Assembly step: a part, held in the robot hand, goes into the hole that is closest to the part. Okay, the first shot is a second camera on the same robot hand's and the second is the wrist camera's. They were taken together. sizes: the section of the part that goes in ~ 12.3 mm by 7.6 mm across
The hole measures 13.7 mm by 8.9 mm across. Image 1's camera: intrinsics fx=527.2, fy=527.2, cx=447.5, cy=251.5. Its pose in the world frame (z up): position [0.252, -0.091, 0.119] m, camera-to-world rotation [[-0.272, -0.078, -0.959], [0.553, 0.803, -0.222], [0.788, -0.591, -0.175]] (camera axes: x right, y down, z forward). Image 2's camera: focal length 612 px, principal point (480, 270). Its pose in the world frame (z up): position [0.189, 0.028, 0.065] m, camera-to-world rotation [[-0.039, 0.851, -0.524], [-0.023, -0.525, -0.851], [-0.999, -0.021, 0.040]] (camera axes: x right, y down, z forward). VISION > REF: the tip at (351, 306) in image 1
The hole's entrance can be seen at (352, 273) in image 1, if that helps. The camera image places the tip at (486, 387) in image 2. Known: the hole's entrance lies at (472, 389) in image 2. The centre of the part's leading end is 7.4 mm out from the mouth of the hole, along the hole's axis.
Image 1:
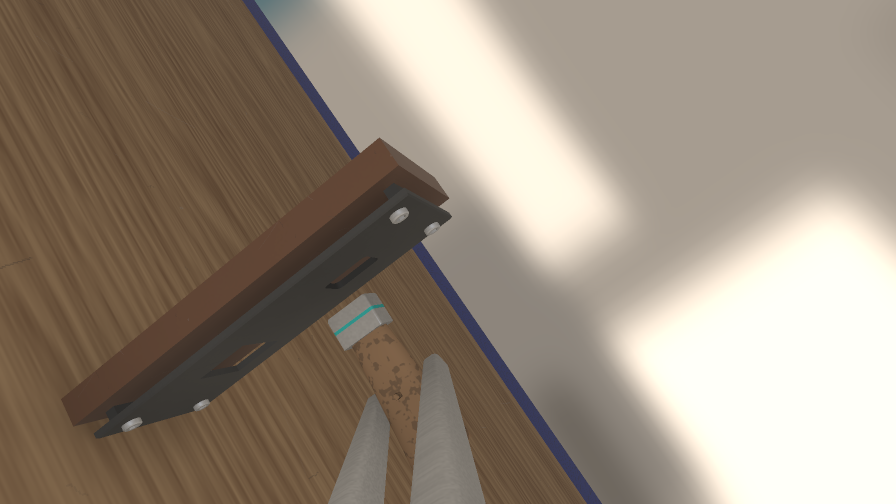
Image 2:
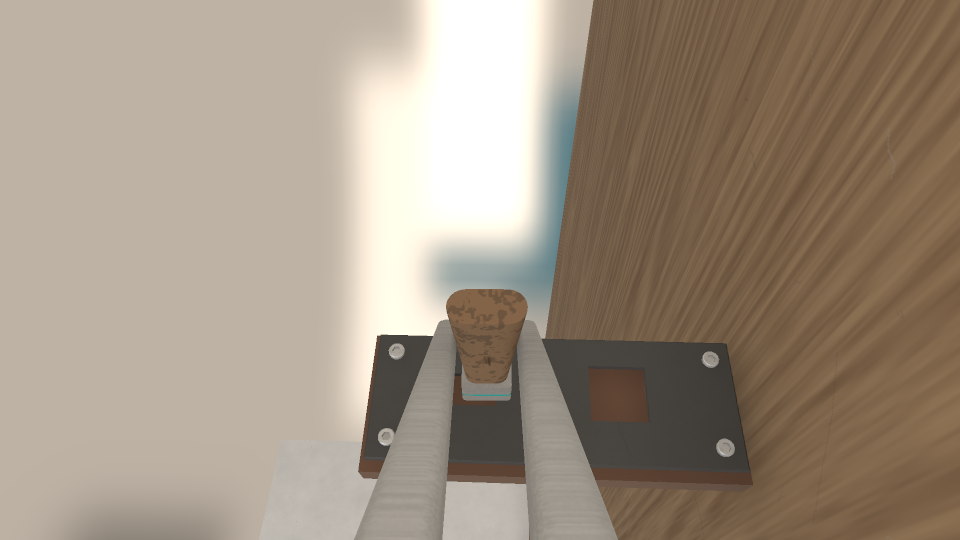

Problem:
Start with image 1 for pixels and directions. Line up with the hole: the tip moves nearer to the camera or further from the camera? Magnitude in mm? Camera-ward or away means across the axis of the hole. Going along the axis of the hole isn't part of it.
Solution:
0 mm

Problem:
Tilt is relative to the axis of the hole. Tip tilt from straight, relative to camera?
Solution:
2.1° toward the camera.

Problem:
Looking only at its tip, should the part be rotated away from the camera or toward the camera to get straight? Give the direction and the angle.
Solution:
Away from the camera, 2.1°

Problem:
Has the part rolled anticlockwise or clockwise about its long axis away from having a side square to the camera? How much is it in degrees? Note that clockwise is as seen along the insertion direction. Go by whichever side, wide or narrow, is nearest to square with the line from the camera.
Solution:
Anticlockwise, 24.3 degrees

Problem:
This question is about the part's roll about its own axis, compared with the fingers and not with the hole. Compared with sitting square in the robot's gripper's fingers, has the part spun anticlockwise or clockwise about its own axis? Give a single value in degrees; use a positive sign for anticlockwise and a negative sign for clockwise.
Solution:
0.0
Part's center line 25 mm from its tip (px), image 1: (404, 393)
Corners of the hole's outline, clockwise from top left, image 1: (323, 288), (365, 256), (379, 258), (340, 288)
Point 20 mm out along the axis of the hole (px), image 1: (393, 339)
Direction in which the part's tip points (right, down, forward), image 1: [-0.55, -0.81, 0.19]
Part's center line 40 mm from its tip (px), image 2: (486, 310)
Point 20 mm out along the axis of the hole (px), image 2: (469, 359)
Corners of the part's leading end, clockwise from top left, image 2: (464, 374), (508, 374), (509, 400), (463, 400)
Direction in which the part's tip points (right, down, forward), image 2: [0.01, 0.55, 0.83]
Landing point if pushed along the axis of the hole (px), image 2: (486, 397)
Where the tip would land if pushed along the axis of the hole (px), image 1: (336, 282)

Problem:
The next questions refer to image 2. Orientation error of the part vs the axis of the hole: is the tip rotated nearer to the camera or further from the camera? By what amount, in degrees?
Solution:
Nearer, 1.8 degrees
